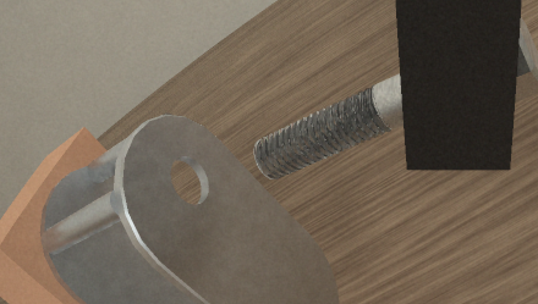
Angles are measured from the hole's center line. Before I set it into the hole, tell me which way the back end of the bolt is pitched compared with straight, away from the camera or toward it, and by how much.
Away from the camera by 2°
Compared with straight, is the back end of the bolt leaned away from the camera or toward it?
Away from the camera
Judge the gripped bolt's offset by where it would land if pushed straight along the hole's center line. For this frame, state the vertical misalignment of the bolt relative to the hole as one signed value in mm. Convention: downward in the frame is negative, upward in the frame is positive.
-3 mm
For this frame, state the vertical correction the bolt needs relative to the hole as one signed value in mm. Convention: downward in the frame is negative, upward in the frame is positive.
+3 mm
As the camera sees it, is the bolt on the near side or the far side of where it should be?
the far side
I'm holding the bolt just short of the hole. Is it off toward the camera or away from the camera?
It's off away from the camera.
